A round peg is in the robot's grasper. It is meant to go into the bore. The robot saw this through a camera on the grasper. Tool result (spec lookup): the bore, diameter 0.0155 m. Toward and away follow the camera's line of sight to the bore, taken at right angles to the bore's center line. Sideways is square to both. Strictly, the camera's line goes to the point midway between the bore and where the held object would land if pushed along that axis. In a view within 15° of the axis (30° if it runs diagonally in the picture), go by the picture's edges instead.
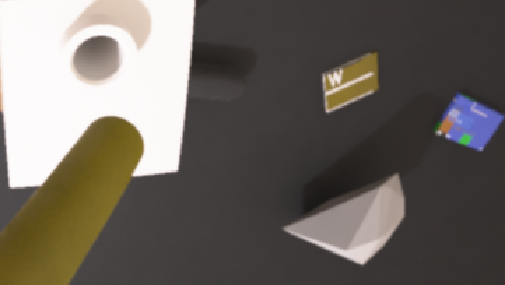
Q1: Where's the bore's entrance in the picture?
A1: [99, 60]
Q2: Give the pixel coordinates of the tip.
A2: [113, 144]
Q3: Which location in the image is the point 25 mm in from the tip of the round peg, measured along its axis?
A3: [76, 199]
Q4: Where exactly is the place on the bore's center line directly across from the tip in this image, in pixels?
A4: [132, 150]
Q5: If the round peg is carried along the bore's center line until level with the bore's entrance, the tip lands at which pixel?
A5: [84, 54]
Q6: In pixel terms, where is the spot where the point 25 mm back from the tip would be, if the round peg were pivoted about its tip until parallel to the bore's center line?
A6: [136, 217]
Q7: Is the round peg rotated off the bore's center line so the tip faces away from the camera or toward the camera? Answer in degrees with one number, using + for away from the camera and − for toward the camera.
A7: 18.2
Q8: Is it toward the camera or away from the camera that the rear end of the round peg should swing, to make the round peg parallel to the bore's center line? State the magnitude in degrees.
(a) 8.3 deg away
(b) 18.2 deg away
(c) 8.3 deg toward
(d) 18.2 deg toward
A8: b
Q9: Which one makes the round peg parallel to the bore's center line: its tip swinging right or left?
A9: left
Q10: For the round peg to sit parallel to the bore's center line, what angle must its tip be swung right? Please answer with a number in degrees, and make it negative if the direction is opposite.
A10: -24.0
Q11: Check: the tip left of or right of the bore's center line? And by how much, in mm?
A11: 4 mm left
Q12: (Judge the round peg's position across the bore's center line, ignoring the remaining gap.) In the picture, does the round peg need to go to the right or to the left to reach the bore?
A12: It needs to go to the right.
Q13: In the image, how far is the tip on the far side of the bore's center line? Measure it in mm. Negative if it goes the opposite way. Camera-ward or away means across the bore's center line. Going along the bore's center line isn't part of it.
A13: -4
